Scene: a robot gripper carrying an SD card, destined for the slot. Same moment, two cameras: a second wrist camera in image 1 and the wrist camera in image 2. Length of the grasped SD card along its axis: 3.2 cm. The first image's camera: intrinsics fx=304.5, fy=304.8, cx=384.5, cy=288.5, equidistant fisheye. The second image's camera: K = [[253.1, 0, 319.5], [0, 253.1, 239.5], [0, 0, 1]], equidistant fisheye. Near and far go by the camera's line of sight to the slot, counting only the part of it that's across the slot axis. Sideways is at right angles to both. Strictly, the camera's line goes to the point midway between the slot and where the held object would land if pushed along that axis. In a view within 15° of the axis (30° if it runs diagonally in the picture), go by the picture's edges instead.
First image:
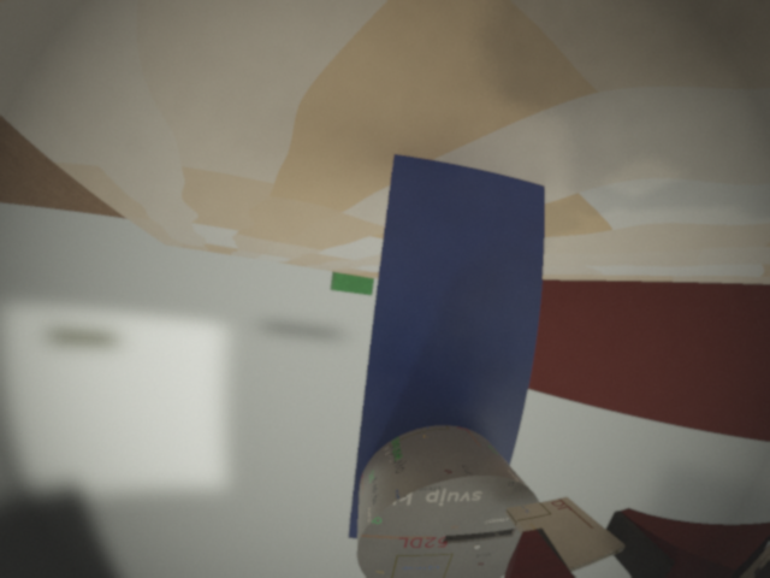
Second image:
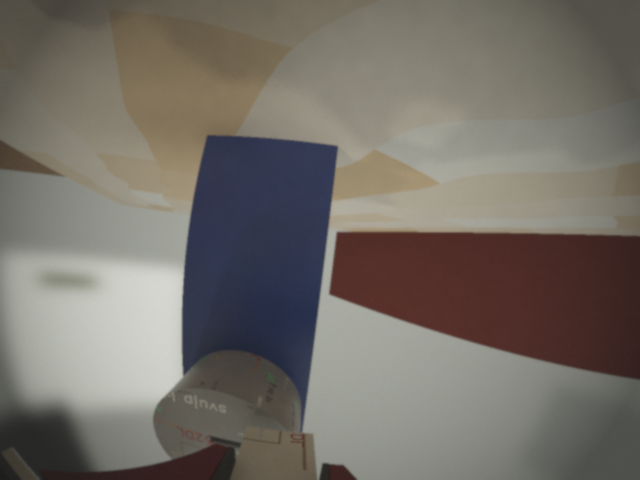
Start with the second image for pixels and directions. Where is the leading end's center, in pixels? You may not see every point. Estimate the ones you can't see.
[279, 432]
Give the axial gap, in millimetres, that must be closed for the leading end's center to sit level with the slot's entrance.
2.8 mm
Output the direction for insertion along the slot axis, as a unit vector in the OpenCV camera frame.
[-0.05, 0.04, 1.00]
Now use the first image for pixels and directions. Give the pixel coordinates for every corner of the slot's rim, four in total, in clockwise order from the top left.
[445, 536], [514, 529], [512, 535], [444, 542]
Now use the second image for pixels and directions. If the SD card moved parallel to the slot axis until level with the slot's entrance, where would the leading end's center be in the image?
[280, 427]
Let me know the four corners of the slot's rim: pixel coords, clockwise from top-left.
[209, 436], [270, 448], [269, 453], [210, 441]
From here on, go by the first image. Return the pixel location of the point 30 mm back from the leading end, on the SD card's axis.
[589, 557]
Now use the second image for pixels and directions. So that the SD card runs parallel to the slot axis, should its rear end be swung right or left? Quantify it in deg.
Left, 1°
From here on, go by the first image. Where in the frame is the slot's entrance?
[480, 536]
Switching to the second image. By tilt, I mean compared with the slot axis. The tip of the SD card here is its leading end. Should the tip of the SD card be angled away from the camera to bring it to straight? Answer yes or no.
no
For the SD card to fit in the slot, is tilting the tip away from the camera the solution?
No
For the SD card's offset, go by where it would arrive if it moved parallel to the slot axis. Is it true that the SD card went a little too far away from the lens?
No
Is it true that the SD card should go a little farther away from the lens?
Yes
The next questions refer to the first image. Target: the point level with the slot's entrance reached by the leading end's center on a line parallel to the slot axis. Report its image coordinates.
[533, 500]
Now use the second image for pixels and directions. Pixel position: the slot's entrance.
[239, 445]
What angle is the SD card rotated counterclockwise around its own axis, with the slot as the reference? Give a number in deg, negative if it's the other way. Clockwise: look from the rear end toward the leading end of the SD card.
0
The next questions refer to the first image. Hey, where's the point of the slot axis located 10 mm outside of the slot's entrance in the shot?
[490, 556]
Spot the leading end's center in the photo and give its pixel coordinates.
[537, 504]
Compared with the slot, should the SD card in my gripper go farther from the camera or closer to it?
It should go farther from the camera.
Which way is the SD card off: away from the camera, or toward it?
toward
